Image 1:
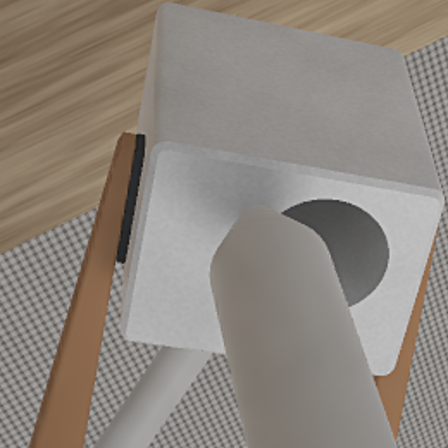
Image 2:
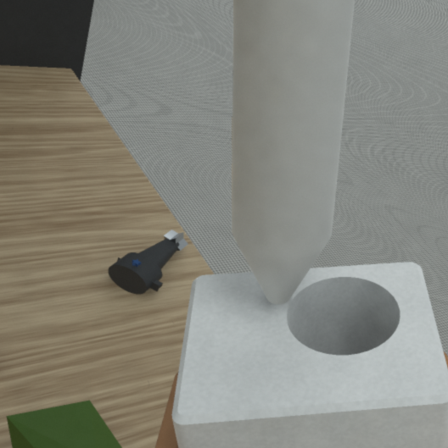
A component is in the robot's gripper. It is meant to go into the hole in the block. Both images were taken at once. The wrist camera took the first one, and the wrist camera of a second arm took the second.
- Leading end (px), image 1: (255, 216)
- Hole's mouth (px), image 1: (323, 257)
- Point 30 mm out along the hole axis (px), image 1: (340, 373)
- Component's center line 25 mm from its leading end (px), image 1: (282, 311)
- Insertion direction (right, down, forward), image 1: [-0.16, -0.58, 0.80]
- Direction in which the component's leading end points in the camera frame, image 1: [-0.26, -0.59, 0.77]
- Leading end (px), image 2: (278, 296)
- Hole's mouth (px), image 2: (343, 313)
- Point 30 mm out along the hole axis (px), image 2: (340, 166)
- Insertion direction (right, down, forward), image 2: [-0.01, 0.84, 0.54]
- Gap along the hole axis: 0.4 mm
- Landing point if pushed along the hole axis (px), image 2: (278, 298)
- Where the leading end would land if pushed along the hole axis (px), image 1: (255, 215)
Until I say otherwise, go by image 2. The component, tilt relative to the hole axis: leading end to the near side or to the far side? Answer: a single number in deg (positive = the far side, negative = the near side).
-1
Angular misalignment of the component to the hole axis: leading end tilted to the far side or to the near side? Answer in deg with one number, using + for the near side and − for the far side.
1
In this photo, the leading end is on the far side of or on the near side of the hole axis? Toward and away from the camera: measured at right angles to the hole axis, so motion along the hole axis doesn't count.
Far side
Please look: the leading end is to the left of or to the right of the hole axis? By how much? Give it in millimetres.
Left, 11.3 mm
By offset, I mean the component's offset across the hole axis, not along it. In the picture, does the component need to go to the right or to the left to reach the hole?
It needs to go to the right.
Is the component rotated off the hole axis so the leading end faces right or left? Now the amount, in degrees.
Left, 6 degrees
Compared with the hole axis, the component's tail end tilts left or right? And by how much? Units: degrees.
Right, 6 degrees
